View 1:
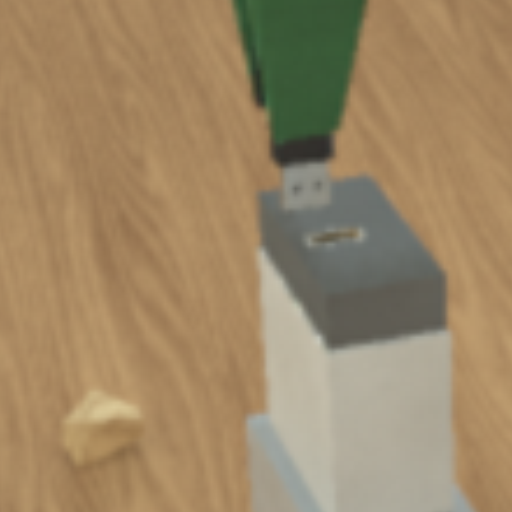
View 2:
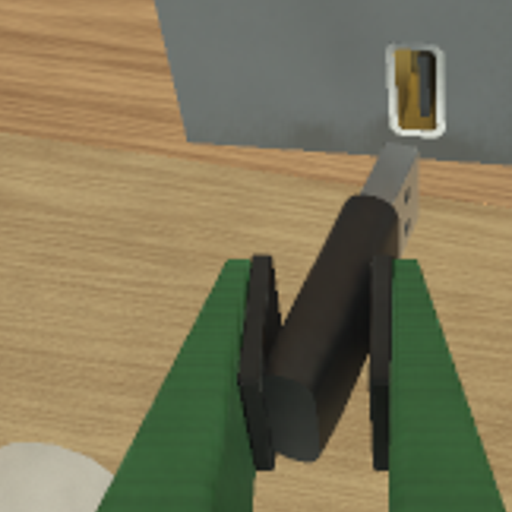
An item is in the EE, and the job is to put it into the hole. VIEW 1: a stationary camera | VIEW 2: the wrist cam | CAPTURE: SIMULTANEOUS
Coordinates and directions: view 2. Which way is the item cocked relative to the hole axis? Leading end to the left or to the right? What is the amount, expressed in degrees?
9° right
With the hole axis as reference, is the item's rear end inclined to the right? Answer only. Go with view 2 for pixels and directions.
no
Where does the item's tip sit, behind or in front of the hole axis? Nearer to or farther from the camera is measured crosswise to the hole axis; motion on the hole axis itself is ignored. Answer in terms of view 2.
behind
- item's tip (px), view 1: [306, 206]
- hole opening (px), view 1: [334, 236]
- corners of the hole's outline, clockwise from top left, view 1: [307, 236], [355, 228], [361, 237], [313, 245]
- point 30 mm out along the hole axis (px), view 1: [329, 129]
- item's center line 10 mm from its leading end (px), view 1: [304, 168]
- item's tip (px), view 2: [403, 180]
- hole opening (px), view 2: [416, 91]
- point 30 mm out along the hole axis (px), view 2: [378, 255]
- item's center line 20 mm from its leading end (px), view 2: [352, 287]
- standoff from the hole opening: 10 mm
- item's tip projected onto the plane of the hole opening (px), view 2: [413, 132]
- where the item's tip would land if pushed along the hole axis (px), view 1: [308, 240]
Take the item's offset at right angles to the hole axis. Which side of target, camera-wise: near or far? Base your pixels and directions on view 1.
Near.
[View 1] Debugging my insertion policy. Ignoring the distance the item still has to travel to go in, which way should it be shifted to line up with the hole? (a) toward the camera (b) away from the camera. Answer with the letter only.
b
